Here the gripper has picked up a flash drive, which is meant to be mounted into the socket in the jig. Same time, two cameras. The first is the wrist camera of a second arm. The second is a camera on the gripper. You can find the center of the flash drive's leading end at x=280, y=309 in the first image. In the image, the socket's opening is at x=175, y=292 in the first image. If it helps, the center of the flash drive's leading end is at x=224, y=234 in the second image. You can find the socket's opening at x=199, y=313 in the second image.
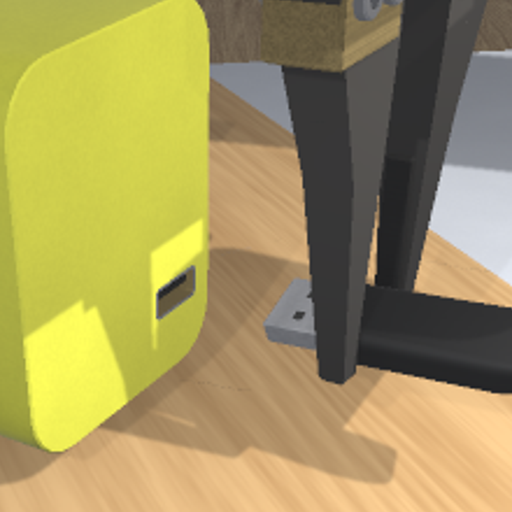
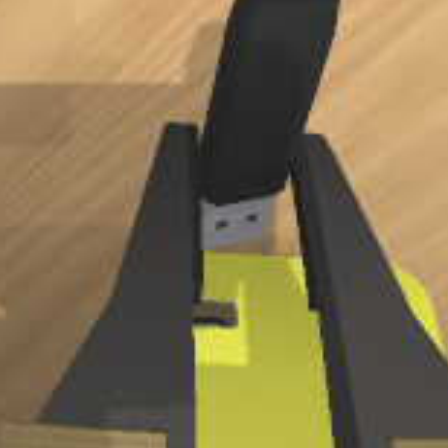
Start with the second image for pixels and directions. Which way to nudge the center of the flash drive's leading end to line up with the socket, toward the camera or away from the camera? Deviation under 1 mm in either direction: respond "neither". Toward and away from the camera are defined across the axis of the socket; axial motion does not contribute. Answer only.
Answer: away

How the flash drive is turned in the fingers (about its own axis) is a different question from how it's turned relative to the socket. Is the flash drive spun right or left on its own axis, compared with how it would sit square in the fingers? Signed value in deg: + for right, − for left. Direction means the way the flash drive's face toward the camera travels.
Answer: 21

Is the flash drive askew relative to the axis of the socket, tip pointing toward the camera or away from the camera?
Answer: away

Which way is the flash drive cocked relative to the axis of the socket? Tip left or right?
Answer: left

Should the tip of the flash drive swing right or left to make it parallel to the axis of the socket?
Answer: right

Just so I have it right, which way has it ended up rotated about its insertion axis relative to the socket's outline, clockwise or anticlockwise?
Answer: Anticlockwise

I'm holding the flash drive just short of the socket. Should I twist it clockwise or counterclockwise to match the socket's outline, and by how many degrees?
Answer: Clockwise, 21 degrees.

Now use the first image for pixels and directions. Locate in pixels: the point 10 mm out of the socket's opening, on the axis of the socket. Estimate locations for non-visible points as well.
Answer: x=220, y=303

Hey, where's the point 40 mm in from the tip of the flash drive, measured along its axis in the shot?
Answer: x=496, y=349

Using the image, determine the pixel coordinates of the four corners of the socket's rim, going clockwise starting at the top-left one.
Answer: x=157, y=292, x=193, y=267, x=193, y=292, x=157, y=318

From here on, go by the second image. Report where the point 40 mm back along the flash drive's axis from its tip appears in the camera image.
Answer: x=278, y=37

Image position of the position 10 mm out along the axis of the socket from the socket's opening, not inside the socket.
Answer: x=206, y=276

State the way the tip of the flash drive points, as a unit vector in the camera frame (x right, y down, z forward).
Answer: [-0.12, 0.72, 0.69]

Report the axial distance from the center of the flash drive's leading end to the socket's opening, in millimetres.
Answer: 23 mm

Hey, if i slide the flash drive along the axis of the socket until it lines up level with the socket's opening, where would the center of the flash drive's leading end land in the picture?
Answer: x=206, y=324

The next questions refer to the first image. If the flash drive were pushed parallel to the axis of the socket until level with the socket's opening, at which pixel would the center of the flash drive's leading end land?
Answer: x=172, y=282

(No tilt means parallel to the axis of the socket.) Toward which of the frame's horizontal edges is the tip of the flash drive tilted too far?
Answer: Toward the bottom edge

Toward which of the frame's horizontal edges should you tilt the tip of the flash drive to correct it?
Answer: Toward the top edge

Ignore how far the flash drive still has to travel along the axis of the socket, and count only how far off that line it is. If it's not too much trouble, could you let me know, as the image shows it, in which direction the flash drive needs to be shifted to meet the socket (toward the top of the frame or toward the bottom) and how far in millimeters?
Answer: Toward the bottom of the frame, 2 mm

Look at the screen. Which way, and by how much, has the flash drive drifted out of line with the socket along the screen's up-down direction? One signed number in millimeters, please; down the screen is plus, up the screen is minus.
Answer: -2 mm
